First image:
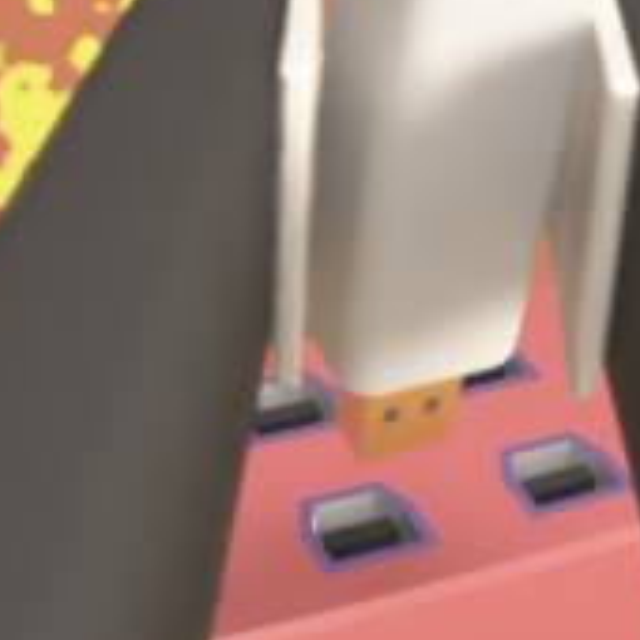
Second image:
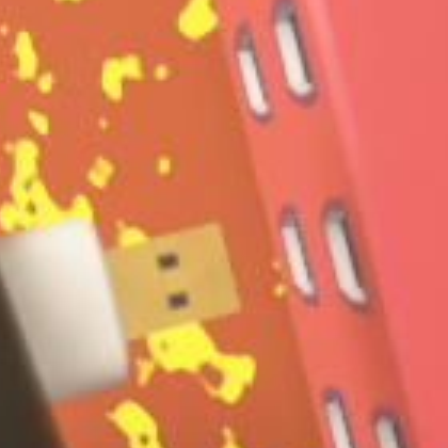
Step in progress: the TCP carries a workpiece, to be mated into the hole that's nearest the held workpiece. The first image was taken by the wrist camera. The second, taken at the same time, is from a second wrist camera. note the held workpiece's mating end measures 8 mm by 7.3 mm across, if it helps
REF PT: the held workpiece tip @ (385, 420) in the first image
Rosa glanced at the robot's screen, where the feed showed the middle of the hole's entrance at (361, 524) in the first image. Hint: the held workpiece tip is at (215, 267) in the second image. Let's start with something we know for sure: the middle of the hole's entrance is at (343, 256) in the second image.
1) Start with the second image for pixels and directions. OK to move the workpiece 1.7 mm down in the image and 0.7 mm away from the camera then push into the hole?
No. Swing the workpiece's back end 15 degrees away from the camera, pivoting on its tip. Then make that move, and guide it straight in.

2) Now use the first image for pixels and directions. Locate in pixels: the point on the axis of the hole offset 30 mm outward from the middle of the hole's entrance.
(365, 223)

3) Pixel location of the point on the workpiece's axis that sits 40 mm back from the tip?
(454, 40)

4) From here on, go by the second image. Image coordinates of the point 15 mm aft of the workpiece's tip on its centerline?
(60, 308)

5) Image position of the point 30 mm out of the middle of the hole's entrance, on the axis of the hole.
(15, 335)

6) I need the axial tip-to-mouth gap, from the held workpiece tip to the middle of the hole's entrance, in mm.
11.1 mm

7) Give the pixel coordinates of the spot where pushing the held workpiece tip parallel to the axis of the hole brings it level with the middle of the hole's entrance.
(340, 237)

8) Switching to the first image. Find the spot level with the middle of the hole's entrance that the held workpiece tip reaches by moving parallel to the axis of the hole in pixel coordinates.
(382, 523)
